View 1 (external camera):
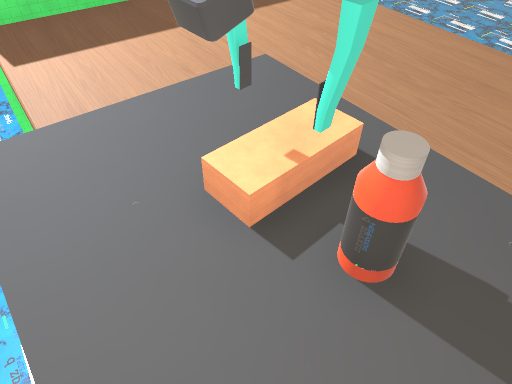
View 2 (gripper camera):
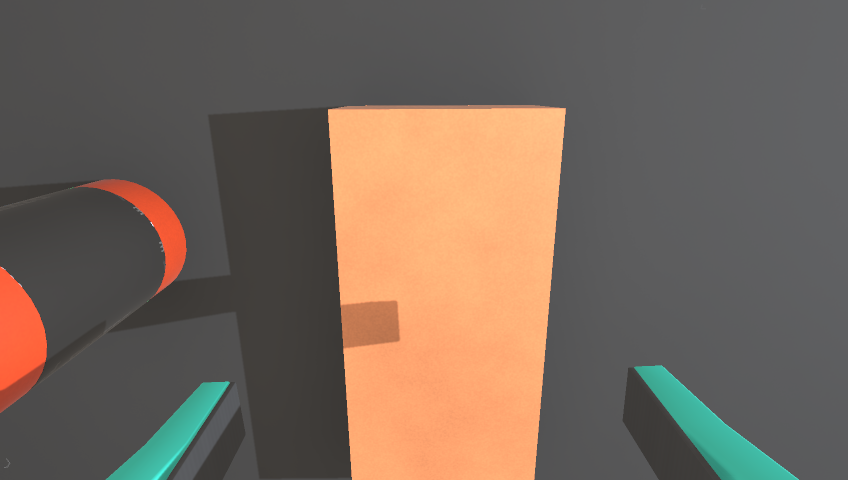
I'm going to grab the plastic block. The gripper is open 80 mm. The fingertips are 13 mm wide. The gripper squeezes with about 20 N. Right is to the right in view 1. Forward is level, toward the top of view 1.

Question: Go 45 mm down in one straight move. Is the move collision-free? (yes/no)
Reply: yes
